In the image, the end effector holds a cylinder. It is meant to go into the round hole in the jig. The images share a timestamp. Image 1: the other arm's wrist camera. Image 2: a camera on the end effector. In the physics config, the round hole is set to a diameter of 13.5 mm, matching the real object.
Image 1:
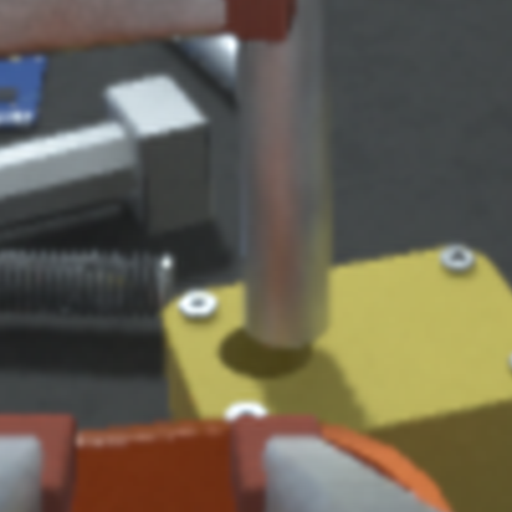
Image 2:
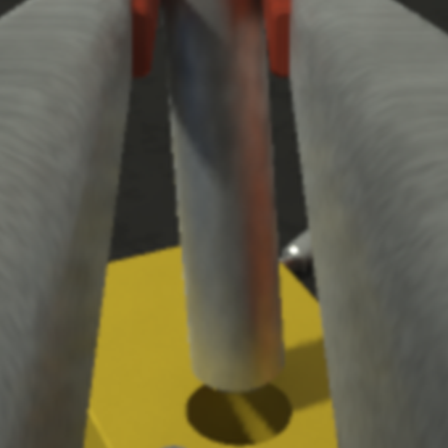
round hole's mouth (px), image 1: [265, 349]
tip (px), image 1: [287, 331]
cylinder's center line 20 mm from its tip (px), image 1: [285, 203]
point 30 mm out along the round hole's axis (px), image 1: [258, 163]
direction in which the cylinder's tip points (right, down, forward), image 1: [0.06, 0.84, 0.54]
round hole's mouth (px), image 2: [238, 409]
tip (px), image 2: [238, 371]
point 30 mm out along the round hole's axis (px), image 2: [240, 195]
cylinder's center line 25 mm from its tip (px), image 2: [226, 194]
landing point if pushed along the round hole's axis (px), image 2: [238, 393]
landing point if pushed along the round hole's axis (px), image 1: [287, 351]
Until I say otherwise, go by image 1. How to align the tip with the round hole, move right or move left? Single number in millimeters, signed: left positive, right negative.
3.1
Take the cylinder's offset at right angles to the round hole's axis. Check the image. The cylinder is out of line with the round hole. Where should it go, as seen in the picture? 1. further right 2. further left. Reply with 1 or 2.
2
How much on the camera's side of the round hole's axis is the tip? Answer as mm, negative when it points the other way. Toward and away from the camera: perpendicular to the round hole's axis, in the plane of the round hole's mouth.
0.5
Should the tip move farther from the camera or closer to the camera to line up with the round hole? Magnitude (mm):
0.5 mm farther
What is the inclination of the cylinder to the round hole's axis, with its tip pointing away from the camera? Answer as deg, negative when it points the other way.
-4
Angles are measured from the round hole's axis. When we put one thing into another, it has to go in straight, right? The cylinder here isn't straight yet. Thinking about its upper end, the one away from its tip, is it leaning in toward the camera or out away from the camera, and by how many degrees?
Out away from the camera, 4 degrees.
